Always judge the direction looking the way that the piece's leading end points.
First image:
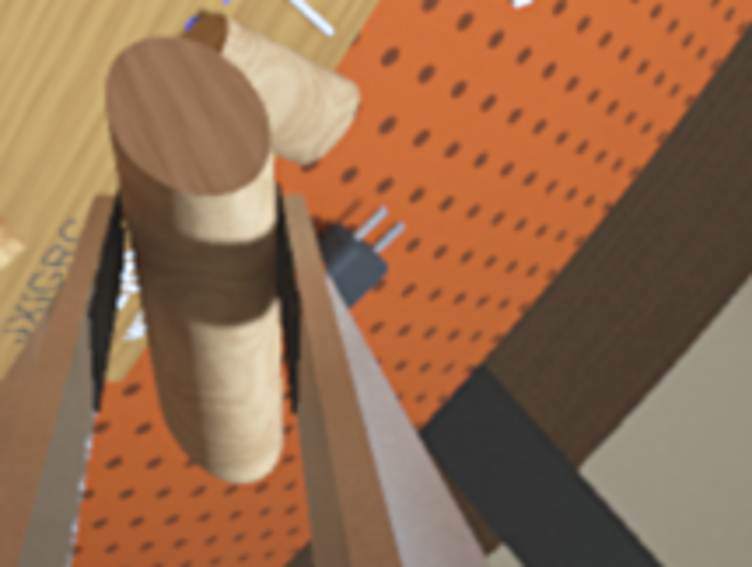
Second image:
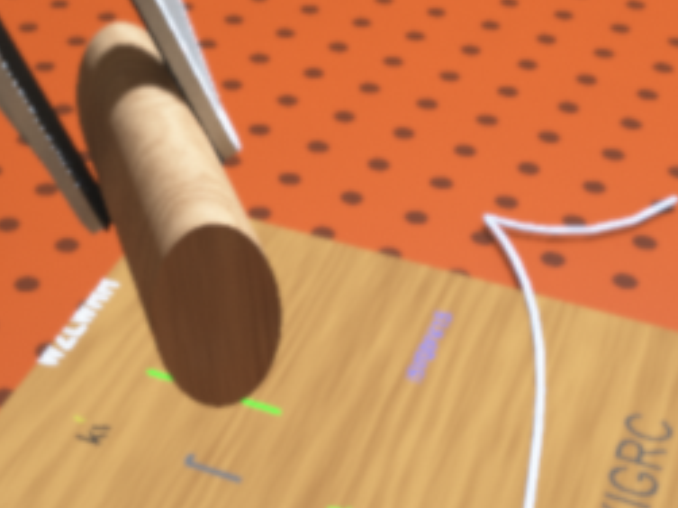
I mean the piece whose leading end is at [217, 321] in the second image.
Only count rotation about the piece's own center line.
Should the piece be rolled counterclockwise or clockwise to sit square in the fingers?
Clockwise
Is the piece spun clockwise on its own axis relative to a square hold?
No
